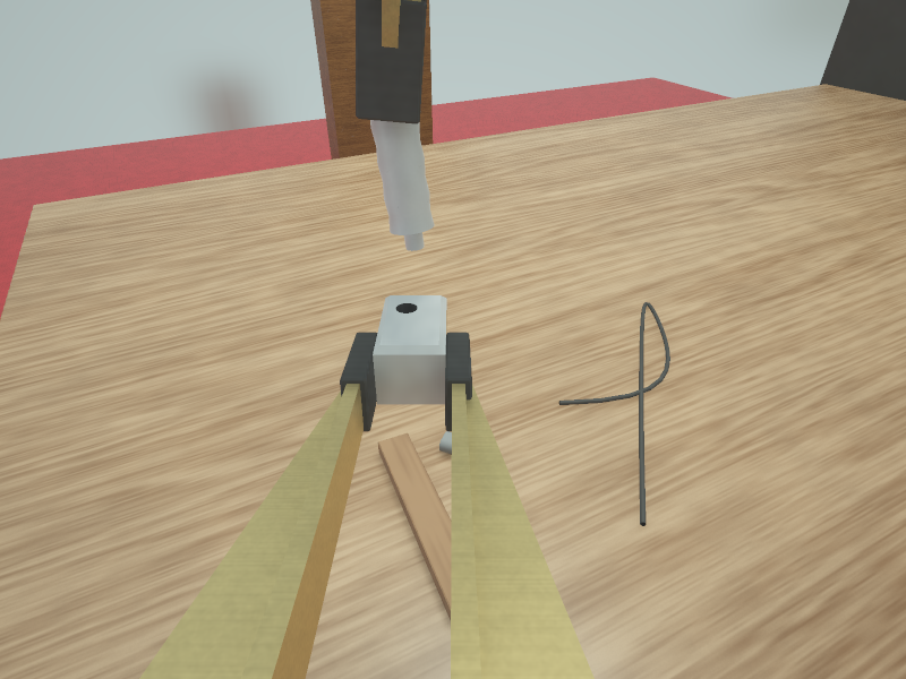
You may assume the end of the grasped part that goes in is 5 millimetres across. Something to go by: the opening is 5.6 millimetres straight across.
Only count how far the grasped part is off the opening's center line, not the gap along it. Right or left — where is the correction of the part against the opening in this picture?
Left
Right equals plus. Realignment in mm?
-2.9 mm
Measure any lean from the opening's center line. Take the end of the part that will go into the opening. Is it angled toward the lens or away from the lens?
Toward the lens
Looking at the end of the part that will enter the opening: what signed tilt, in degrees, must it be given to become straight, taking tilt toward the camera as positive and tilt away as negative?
-4°
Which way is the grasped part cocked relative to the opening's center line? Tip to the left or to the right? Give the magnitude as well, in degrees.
7° right
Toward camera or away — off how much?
10.6 mm away from the camera.
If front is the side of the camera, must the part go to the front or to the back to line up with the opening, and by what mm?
To the front, 10.6 mm.
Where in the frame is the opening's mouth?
(406, 308)
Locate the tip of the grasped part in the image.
(415, 247)
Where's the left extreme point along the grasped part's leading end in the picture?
(406, 249)
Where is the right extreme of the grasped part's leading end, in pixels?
(424, 246)
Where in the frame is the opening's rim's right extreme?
(417, 307)
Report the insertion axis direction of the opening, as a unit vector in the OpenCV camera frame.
[0.00, 0.85, 0.52]
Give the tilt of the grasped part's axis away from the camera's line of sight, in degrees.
72
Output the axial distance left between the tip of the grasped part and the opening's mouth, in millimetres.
12.3
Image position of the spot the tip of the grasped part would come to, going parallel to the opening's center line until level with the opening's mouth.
(416, 289)
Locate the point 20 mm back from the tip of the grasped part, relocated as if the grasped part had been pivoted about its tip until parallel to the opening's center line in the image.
(412, 171)
